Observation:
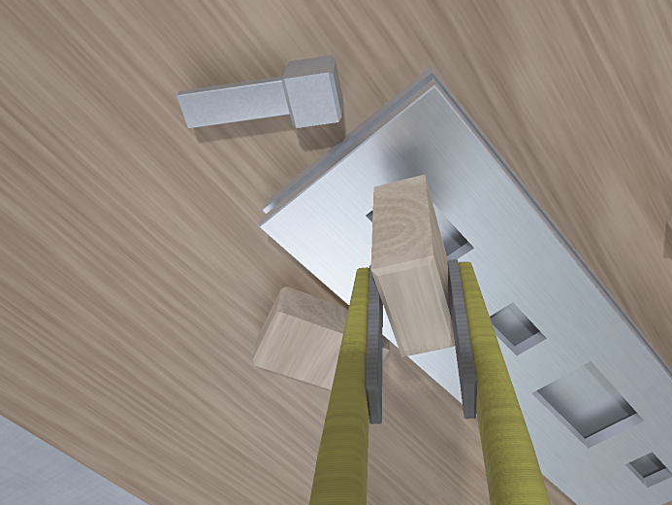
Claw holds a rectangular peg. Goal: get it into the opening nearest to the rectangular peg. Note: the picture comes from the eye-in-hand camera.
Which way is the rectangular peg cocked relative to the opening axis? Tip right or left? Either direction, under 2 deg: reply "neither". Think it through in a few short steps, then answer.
Tip at (411, 220)
30 mm back along its center line: (415, 284)
If it were straight, that would be at (417, 286)
The difference has a component of 1.6 px left
At about 4.2 px/mm, that's 1.6 / 4.2 = 0.4 mm
Its tail end leans asin(0.4 / 30) = 1° that way, so its tip points right
Answer: neither

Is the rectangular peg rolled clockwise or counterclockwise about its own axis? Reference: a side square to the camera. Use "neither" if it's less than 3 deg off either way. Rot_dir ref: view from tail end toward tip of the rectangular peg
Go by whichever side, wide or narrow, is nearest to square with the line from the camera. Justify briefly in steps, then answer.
Across its tip, its midline runs from (391, 225) to (431, 215)
Square to the camera, that would run from (390, 221) to (432, 219)
So it's rolled about 11° counterclockwise
Answer: counterclockwise

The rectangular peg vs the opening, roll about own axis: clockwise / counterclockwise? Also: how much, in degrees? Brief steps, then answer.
Across its tip, its midline runs from (391, 225) to (431, 215)
Matched to the opening, that would run from (395, 232) to (427, 208)
So it's rolled about 25° clockwise
Answer: 25 deg clockwise

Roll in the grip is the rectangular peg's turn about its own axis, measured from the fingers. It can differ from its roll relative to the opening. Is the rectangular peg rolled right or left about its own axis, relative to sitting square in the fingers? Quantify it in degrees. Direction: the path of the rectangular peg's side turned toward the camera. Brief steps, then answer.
Across its tip, its midline runs from (391, 225) to (431, 215)
Square in the fingers, that would run from (390, 221) to (432, 219)
So it's rolled about 11° left
Answer: 11 deg left

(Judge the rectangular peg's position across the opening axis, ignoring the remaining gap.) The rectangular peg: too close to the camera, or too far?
Too close

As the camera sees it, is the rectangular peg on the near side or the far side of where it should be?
the near side

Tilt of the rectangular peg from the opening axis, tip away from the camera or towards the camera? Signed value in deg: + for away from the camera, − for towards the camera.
1

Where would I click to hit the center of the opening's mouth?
(421, 232)

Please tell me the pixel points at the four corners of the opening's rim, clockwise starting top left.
(365, 215), (412, 180), (474, 248), (428, 278)

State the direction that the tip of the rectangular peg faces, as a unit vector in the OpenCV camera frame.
[-0.02, -0.59, 0.80]

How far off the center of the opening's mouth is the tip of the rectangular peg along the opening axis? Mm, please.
9.5 mm

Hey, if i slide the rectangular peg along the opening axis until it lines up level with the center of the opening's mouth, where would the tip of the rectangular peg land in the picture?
(410, 202)
